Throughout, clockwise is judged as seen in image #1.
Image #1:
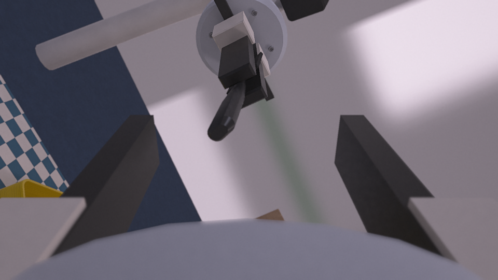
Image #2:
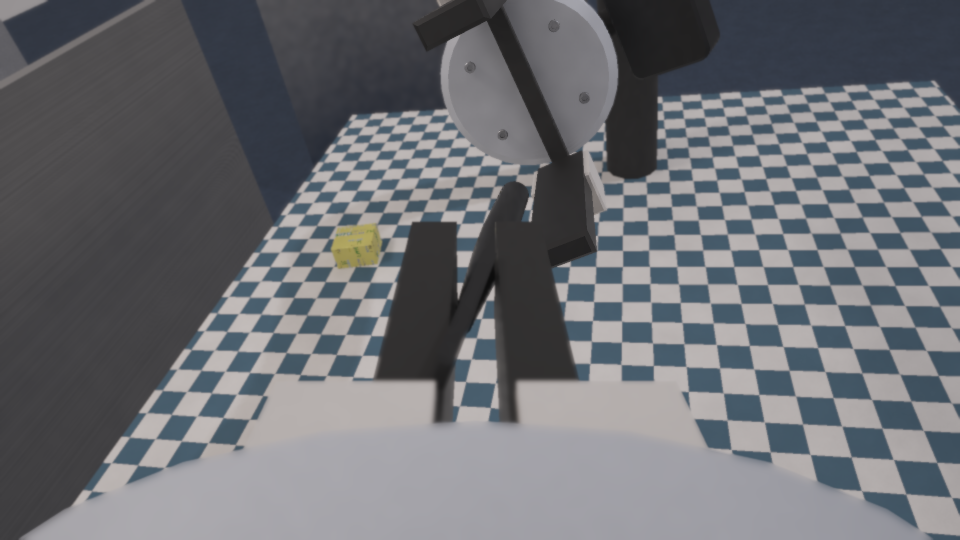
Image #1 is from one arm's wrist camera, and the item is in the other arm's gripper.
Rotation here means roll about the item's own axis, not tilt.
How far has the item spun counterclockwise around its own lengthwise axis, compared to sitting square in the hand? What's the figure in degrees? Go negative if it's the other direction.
20
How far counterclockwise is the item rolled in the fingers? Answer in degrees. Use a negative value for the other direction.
20
